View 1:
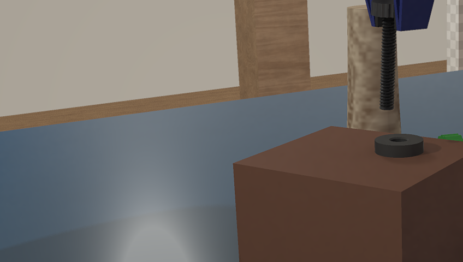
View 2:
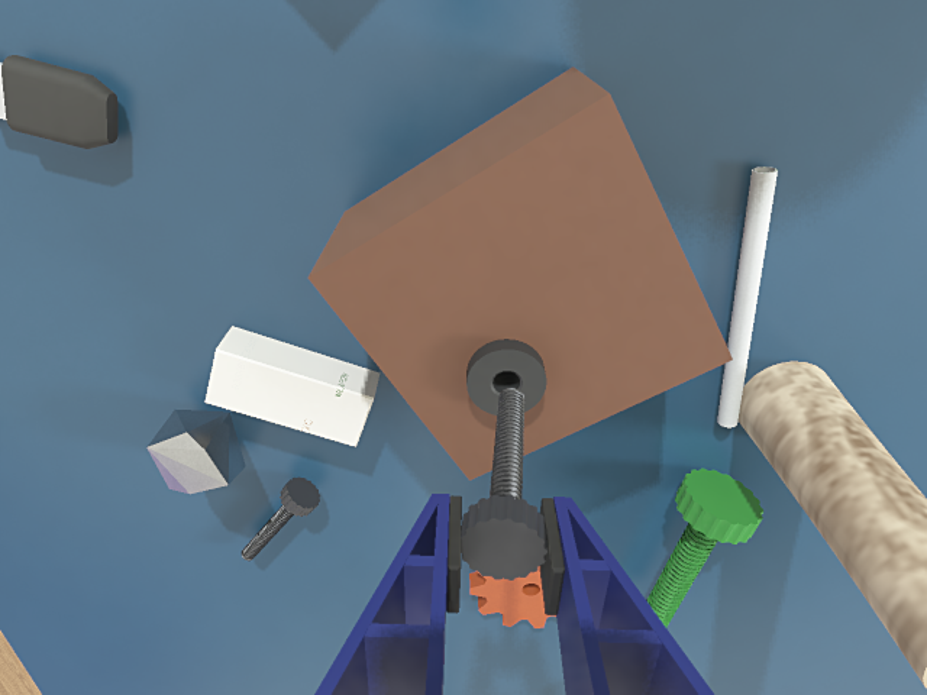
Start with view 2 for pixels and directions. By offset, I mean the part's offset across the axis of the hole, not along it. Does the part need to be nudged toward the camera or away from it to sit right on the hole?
Away from it

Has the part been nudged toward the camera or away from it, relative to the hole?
Toward it

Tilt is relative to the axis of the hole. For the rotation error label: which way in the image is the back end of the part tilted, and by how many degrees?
Left, 5°

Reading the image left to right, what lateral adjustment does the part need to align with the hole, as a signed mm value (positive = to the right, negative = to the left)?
-0.9 mm

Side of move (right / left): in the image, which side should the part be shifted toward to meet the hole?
Left

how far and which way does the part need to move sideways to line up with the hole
0.9 mm left
